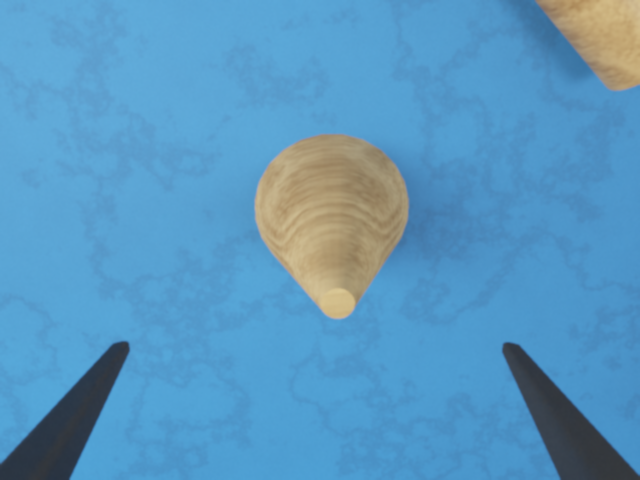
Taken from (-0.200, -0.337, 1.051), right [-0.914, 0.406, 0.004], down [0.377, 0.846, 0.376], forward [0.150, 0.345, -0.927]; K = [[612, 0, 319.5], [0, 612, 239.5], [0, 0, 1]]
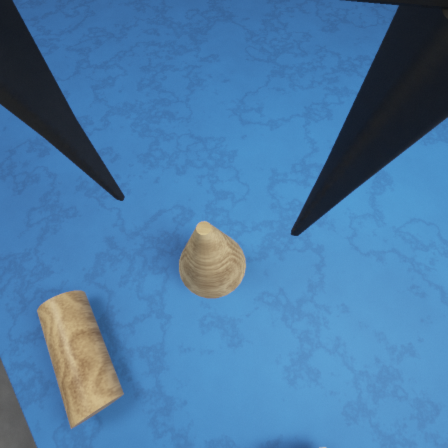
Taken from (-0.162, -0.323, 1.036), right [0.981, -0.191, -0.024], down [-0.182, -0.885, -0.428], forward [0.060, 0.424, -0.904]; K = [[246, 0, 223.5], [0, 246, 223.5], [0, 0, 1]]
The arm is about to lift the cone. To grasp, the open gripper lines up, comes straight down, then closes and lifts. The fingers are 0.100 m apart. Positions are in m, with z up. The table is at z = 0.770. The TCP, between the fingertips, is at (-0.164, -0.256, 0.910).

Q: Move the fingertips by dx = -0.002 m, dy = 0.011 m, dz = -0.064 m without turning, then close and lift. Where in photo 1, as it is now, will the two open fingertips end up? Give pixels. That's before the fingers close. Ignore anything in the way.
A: (198, 274) and (468, 275)

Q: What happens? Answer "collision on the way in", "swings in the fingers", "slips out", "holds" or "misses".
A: holds
